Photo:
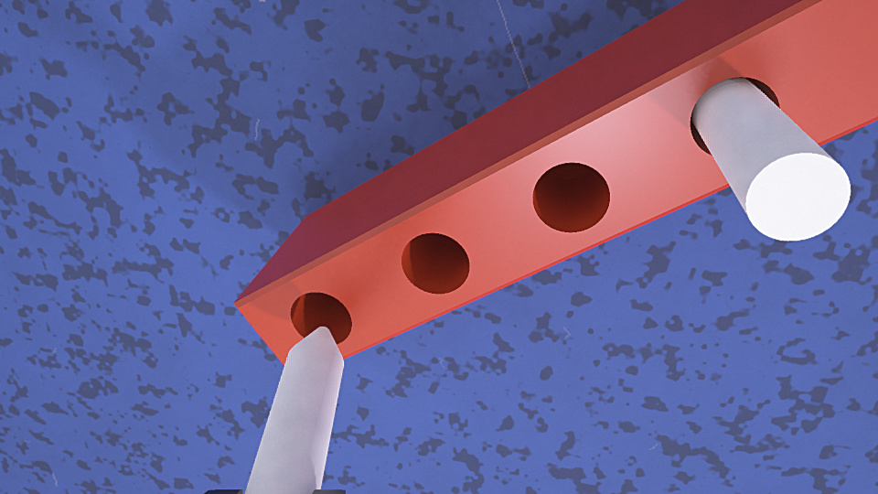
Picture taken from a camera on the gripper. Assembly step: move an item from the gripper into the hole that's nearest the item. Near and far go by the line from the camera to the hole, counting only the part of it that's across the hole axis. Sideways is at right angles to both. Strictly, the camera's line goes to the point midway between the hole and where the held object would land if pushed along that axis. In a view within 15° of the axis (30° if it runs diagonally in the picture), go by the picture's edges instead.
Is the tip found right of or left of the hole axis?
Right
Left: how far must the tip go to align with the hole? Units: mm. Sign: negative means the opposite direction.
+2.1
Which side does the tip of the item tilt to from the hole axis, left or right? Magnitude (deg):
Left, 10°
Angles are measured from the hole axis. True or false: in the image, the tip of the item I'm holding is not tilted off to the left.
False
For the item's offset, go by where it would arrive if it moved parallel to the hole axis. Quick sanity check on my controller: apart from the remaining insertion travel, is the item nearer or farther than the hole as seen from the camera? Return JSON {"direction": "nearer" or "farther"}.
{"direction": "farther"}
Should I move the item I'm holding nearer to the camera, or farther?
I should move it nearer.
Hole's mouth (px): [321, 319]
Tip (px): [323, 331]
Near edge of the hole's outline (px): [333, 297]
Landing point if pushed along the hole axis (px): [324, 328]
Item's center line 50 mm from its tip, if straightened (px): [243, 472]
